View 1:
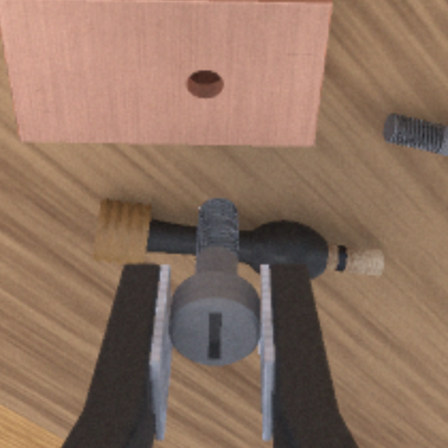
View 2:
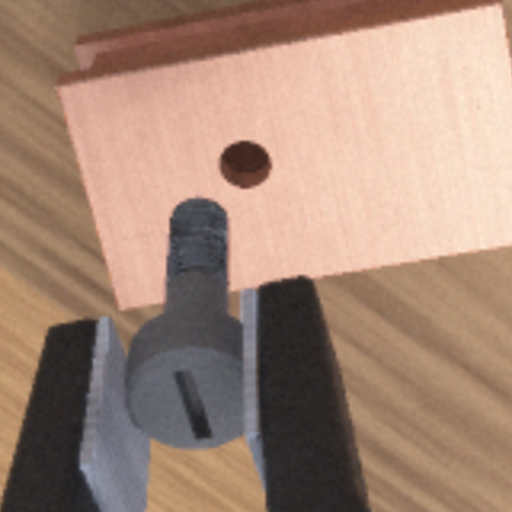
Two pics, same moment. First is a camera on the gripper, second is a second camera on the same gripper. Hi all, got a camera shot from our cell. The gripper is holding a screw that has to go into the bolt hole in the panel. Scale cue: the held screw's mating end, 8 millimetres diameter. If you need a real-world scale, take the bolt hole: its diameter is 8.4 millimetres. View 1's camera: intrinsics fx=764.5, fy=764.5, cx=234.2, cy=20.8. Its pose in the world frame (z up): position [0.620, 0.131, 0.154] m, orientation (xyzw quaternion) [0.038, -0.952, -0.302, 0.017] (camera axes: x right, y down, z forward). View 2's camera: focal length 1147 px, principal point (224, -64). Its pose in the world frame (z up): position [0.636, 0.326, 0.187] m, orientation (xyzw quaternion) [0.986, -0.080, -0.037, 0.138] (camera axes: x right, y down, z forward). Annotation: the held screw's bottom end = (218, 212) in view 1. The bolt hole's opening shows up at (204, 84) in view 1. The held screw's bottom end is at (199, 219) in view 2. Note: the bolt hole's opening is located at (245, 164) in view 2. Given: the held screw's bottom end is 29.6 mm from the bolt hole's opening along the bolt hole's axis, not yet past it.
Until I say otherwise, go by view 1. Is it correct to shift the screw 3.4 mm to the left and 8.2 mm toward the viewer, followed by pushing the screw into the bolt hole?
No. Swing the screw's rear end 10° away from the viewer, pivoting on its tip. Then make that move, and guide it straight in.
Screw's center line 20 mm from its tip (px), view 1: (216, 287)
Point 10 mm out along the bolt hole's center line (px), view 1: (203, 114)
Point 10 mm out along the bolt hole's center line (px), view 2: (242, 196)
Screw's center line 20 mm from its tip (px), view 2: (195, 331)
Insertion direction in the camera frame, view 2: [0.05, -0.28, 0.96]
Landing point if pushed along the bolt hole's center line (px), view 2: (212, 122)
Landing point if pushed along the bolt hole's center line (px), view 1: (219, 112)
